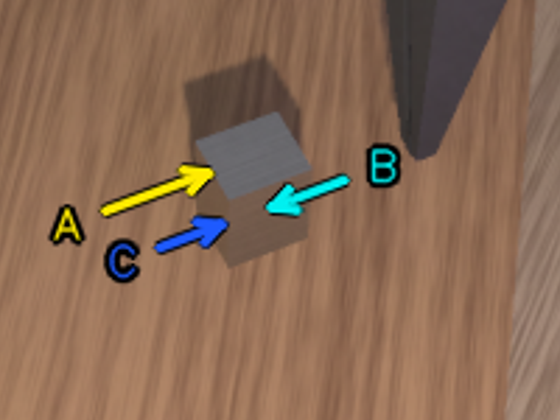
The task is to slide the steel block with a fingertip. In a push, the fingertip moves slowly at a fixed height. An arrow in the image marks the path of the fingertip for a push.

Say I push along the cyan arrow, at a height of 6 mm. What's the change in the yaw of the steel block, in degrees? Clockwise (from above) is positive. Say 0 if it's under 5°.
0
